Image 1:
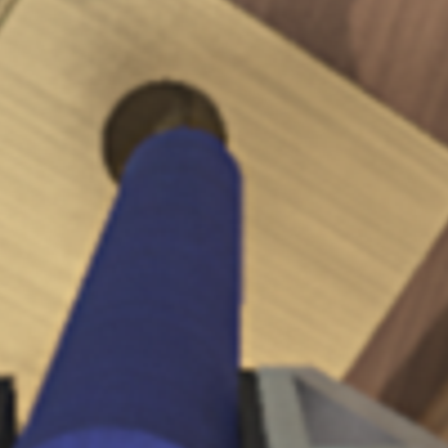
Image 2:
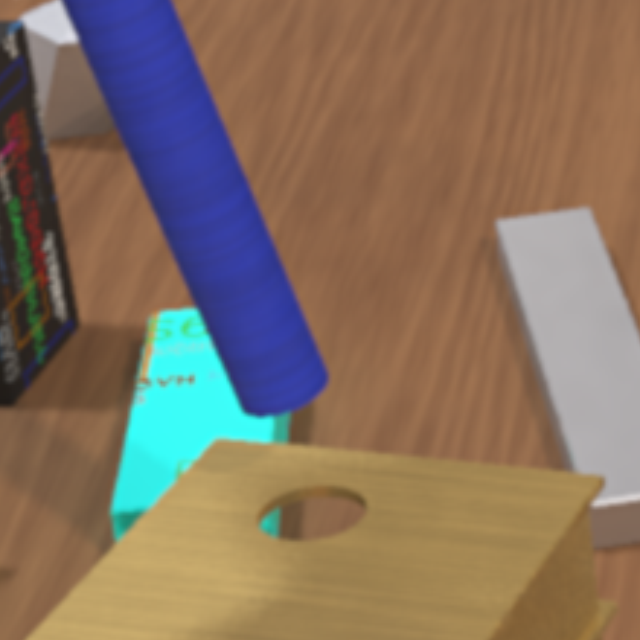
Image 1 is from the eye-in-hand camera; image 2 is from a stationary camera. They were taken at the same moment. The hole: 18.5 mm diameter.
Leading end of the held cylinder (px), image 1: (183, 188)
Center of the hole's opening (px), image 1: (164, 143)
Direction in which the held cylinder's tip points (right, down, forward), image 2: [0.30, 0.81, 0.50]
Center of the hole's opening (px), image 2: (312, 513)
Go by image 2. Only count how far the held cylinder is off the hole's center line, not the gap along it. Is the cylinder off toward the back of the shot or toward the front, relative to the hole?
Toward the front
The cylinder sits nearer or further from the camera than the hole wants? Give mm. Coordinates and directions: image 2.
Nearer, 1.1 mm.
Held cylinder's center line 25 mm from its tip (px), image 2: (228, 261)
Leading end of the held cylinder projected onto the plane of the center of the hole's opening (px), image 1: (153, 150)
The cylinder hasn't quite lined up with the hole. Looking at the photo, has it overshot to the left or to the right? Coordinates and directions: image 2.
It has overshot to the left.
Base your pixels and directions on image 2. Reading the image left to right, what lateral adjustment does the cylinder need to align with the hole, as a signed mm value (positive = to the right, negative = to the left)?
+1.5 mm
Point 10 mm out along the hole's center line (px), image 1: (177, 158)
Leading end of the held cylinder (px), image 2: (284, 391)
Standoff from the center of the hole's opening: 23.7 mm
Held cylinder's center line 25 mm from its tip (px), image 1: (173, 241)
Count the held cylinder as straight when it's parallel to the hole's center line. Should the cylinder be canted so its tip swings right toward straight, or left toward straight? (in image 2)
Left
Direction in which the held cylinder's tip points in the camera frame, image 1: [0.05, -0.28, 0.96]
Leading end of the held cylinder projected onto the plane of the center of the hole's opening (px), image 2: (303, 517)
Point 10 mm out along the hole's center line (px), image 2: (304, 460)
